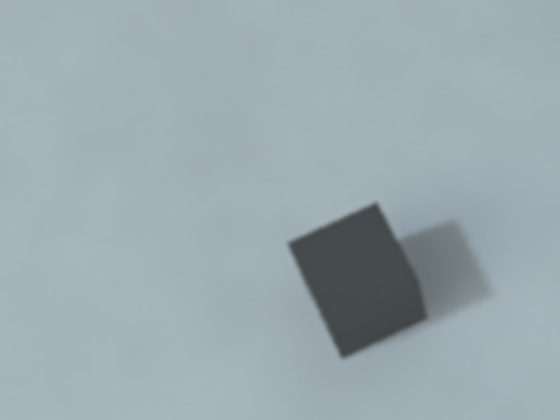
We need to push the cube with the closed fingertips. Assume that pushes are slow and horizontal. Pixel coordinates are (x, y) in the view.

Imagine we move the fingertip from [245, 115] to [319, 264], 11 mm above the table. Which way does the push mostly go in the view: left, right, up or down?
down

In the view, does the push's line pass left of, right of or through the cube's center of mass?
Left of it

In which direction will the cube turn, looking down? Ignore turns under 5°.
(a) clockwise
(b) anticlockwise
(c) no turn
b
